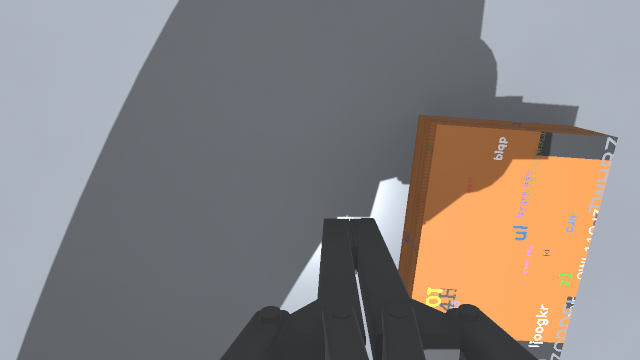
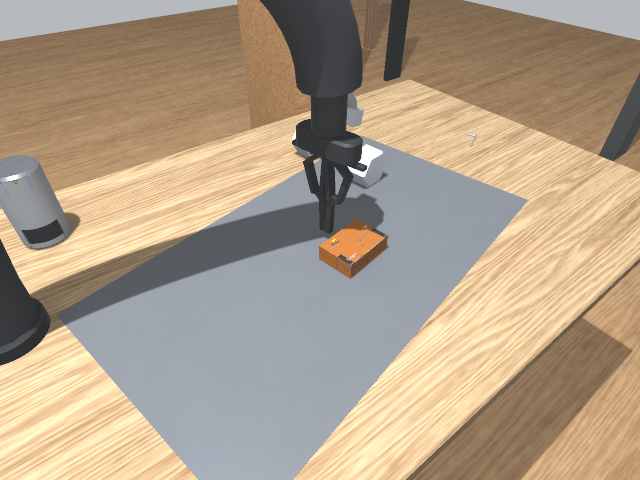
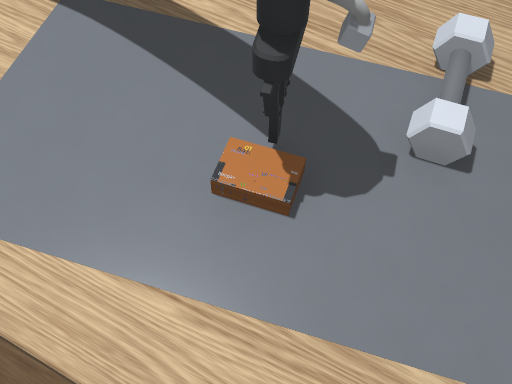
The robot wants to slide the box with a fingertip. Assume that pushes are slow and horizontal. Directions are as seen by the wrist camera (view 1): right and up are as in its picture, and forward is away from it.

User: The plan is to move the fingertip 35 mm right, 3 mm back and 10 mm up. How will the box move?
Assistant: It slides, and turns clockwise by about 15° (seen from above).

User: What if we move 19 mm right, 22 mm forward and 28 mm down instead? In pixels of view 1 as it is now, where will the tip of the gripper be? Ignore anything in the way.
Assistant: [390, 290]

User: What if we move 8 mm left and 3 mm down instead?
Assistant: [326, 240]
